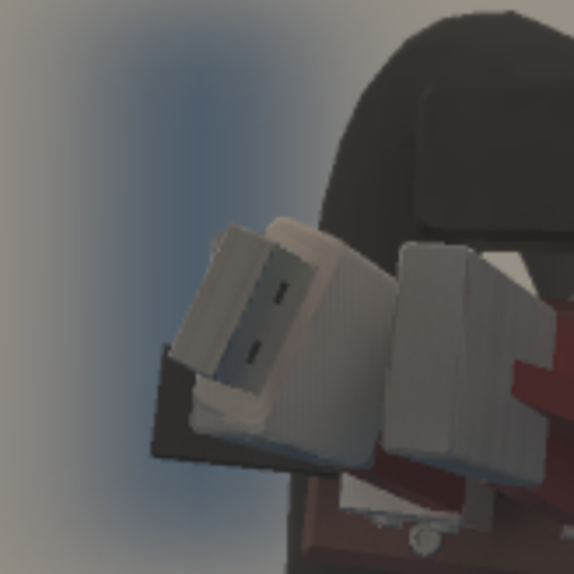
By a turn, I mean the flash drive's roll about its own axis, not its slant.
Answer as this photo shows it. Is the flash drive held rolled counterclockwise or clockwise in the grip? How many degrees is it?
Clockwise, 19°

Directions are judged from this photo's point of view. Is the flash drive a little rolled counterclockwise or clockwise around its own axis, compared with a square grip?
Clockwise

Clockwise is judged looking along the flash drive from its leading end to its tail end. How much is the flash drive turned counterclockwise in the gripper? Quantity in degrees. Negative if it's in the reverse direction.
-19

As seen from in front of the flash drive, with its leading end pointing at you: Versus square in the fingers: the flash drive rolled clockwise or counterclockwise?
Clockwise
